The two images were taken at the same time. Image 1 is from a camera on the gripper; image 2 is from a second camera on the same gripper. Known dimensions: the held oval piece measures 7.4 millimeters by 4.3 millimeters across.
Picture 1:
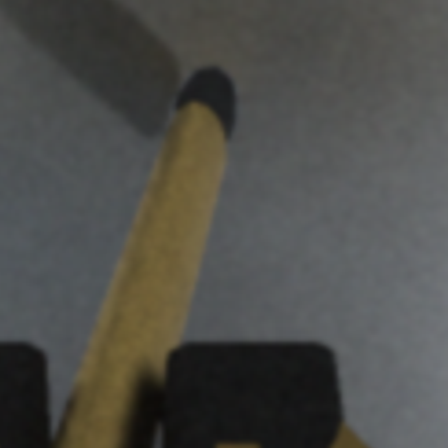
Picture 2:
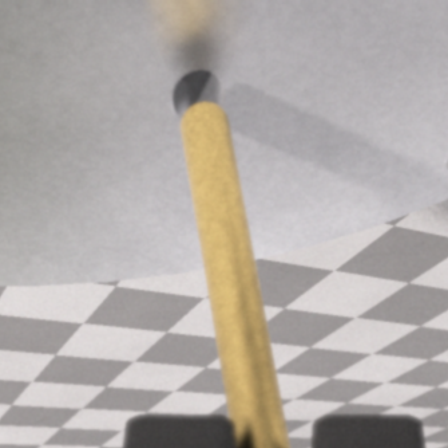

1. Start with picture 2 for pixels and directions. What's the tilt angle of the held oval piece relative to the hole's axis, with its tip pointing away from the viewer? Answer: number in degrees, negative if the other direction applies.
-1

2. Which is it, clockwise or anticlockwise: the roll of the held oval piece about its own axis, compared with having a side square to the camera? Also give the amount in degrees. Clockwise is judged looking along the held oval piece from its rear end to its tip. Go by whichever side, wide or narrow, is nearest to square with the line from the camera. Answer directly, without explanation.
2° clockwise

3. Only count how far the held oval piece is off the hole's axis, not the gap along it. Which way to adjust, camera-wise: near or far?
Far.

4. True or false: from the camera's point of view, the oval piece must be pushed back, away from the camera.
True

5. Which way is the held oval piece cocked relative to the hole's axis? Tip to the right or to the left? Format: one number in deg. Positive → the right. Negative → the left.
-4

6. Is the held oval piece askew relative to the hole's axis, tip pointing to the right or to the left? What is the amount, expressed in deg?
4° left

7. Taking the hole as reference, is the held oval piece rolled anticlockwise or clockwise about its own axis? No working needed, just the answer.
anticlockwise

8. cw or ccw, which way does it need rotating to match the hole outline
cw
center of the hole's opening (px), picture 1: (204, 118)
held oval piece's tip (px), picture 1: (194, 153)
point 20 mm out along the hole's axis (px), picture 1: (188, 252)
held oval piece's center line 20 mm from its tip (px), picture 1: (152, 291)
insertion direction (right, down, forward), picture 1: [0.11, -0.49, 0.87]
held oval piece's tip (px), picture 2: (205, 127)
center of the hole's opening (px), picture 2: (197, 99)
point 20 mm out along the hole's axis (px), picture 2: (217, 300)
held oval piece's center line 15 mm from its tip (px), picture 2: (232, 281)
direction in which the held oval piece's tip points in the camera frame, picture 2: [-0.18, -0.94, 0.30]
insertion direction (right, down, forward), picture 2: [-0.11, -0.94, 0.33]
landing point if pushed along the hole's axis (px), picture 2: (201, 91)
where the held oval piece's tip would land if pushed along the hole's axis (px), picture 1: (197, 131)

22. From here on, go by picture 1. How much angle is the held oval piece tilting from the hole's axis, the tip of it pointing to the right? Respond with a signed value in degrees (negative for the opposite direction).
4

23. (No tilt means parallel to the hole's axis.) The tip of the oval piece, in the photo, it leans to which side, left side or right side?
right
